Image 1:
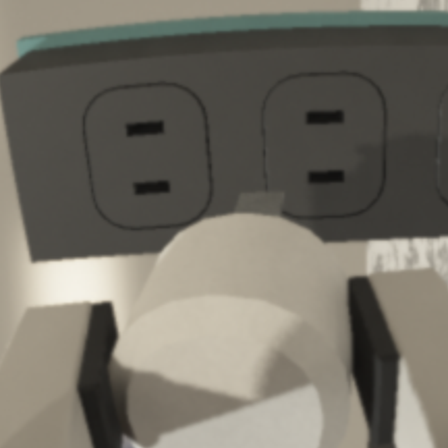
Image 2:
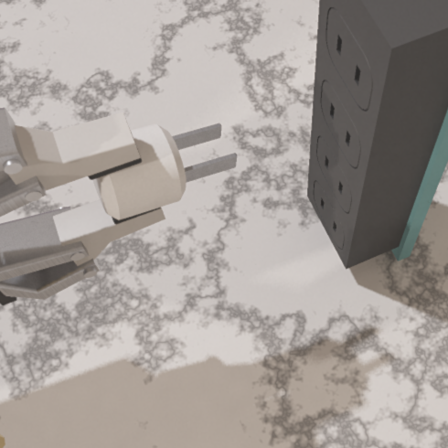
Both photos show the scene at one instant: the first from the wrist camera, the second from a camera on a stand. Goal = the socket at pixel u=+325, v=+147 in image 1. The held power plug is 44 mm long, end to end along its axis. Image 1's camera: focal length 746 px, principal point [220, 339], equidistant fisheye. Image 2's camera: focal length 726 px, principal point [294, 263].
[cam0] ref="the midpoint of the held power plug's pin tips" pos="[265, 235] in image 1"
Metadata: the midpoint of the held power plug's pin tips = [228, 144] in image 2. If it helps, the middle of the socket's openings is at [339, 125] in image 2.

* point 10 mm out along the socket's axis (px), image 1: [332, 163]
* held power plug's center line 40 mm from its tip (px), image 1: [229, 394]
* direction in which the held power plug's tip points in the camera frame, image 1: [0.15, -0.53, 0.83]
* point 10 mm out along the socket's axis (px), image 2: [314, 134]
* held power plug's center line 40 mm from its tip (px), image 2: [109, 179]
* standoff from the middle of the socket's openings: 42 mm
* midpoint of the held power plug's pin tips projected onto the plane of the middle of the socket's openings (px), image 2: [343, 101]
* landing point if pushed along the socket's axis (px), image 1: [253, 150]
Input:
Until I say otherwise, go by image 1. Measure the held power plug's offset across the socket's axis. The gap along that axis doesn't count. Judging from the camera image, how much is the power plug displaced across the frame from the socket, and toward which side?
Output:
14 mm toward the left
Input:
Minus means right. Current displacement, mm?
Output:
14 mm
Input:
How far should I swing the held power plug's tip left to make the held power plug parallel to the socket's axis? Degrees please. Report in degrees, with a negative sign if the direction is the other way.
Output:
8
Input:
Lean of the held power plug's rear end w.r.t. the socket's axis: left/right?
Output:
left
